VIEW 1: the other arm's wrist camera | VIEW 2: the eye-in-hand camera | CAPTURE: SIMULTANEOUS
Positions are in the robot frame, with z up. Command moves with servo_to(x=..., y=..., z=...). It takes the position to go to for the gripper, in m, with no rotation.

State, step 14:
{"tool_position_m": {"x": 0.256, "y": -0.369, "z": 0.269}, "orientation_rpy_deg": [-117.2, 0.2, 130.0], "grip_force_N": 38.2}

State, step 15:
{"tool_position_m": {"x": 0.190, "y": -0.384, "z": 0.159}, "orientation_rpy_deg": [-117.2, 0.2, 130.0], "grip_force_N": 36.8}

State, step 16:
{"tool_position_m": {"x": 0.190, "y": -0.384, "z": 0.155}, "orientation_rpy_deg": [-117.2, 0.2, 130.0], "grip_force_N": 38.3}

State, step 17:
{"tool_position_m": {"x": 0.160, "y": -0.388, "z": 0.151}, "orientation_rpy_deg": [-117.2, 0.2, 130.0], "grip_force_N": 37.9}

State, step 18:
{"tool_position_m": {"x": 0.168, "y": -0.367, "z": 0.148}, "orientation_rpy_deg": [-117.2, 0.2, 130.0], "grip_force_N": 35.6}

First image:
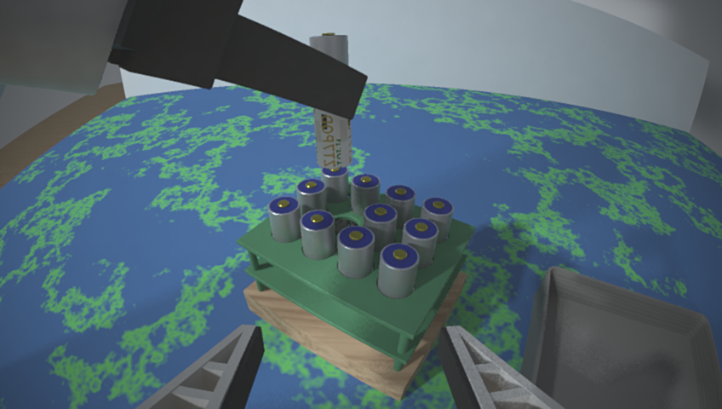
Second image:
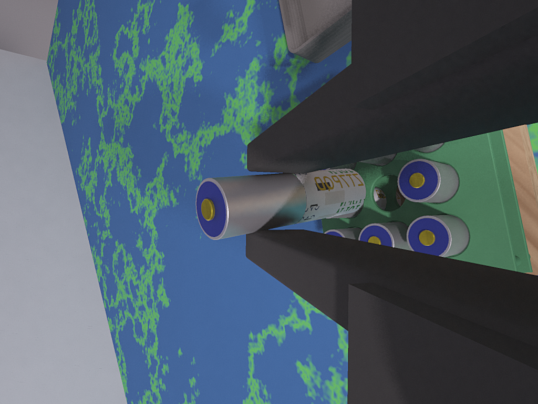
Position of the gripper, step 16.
{"x": 0.190, "y": -0.384, "z": 0.155}
